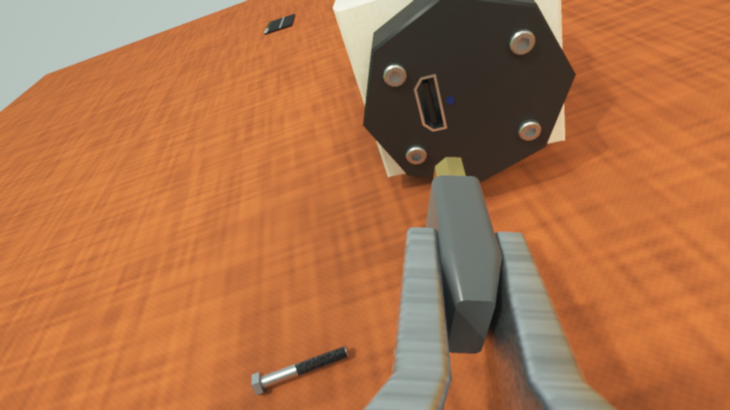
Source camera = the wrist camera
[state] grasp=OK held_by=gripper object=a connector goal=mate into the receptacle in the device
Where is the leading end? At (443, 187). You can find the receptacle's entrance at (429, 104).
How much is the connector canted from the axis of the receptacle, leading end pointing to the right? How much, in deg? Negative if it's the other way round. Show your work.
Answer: Leading end at (443, 187)
30 mm back along its center line: (466, 311)
If it were straight, that would be at (459, 313)
The difference has a component of 6.9 px to the right
At about 7.19 px/mm, that's 6.9 / 7.19 = 1.0 mm
Its rear end leans asin(1.0 / 30) = 2° that way, so its leading end points to the left
=> -2

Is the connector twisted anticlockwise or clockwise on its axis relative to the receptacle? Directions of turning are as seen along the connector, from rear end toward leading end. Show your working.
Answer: Across its leading end, its midline runs from (431, 186) to (455, 187)
Matched to the receptacle, that would run from (432, 189) to (455, 184)
So it's rolled about 18° clockwise
=> clockwise

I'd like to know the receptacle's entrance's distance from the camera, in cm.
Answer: 11.8 cm

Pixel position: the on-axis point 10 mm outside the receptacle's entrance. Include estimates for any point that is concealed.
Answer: (432, 124)

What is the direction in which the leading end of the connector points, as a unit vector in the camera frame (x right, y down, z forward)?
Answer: [0.03, -0.62, 0.79]

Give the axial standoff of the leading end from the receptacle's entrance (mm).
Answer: 34.9 mm

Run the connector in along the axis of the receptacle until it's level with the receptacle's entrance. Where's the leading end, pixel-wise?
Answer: (432, 104)
